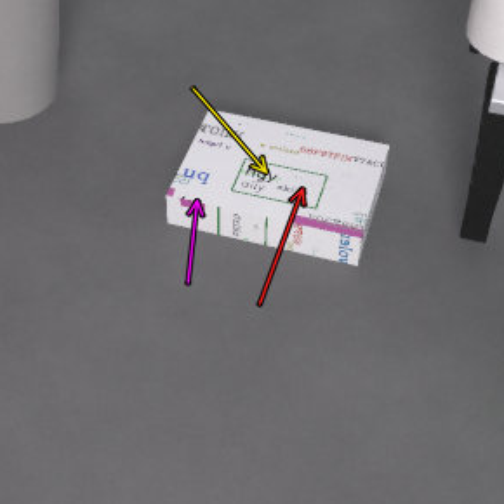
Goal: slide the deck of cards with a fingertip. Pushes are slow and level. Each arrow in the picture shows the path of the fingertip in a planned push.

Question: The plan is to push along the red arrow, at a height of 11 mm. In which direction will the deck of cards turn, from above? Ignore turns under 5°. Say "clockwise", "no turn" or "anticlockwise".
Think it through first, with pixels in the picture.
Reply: The push goes from (259, 304) to (302, 189).
In the picture, it goes mostly up.
The center of mass is at (279, 183).
The push's line passes right of the center of mass.
Pushing up, right of the center of mass, turns it counterclockwise.
Answer: anticlockwise
